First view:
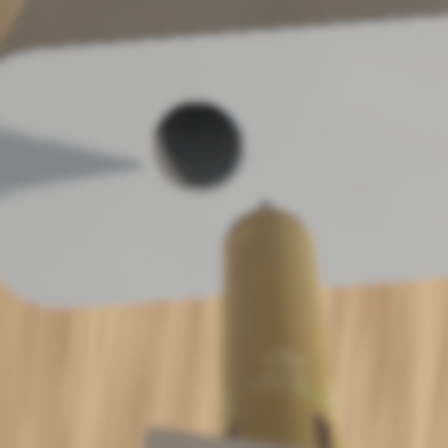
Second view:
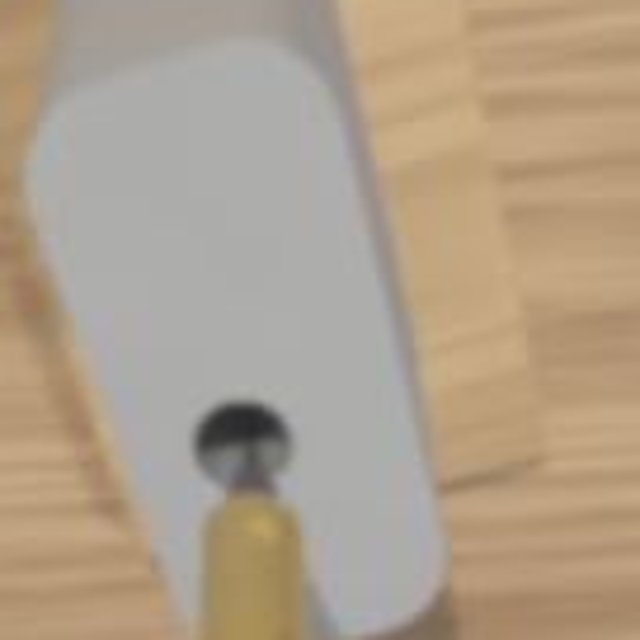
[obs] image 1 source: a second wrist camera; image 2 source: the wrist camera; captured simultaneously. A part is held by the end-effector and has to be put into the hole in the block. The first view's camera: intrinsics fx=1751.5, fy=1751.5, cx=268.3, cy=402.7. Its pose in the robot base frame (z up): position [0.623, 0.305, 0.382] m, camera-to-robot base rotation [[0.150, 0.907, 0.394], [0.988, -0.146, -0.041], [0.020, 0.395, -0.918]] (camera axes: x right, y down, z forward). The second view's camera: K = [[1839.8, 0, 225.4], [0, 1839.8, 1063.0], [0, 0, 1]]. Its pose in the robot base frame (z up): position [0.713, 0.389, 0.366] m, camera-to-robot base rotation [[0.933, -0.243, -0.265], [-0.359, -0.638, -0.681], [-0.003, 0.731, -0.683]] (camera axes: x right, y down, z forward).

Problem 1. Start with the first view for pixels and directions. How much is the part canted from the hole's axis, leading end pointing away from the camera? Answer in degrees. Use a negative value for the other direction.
0.0
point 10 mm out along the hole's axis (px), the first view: (195, 168)
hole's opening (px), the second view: (241, 450)
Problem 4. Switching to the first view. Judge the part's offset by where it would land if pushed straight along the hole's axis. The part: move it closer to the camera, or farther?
Closer
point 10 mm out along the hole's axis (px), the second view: (241, 496)
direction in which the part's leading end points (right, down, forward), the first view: [-0.02, -0.40, 0.92]
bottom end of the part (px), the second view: (251, 445)
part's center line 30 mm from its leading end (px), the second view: (253, 608)
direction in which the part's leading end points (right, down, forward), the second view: [0.00, -0.73, 0.68]
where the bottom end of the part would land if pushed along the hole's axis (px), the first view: (262, 168)
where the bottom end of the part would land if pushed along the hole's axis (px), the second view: (251, 378)
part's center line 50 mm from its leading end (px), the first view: (275, 366)
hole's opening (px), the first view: (197, 146)
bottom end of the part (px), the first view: (265, 202)
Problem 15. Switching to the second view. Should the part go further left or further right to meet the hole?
left
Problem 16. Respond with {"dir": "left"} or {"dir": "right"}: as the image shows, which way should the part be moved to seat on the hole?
{"dir": "left"}
